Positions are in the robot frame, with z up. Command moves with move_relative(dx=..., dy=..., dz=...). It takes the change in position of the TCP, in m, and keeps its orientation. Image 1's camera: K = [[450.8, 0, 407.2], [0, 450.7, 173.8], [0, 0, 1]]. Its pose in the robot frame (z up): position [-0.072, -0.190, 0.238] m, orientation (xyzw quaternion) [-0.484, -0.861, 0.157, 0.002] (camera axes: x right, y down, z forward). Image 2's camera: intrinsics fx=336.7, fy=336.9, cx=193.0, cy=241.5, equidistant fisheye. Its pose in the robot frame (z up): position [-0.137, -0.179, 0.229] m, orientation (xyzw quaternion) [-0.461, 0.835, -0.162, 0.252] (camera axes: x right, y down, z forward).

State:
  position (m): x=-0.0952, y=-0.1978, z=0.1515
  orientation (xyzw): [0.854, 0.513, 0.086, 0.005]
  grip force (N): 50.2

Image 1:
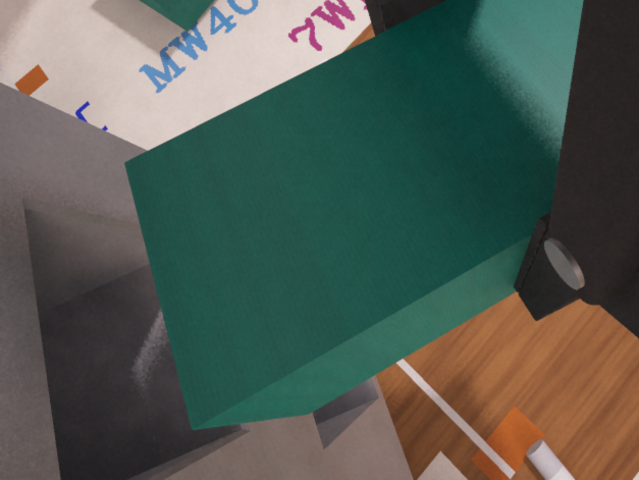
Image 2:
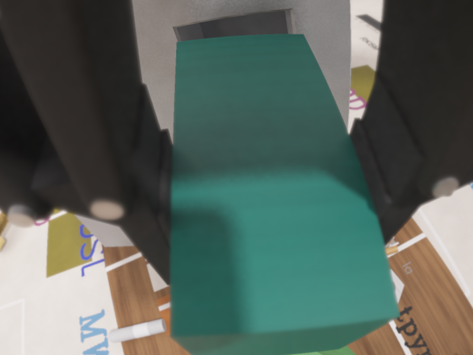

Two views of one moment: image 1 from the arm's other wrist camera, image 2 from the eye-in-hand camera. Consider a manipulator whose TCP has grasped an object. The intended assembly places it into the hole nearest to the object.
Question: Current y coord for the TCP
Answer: -0.1978
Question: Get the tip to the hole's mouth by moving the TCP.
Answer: move_relative(dx=0.0106, dy=-0.0073, dz=0.0000)
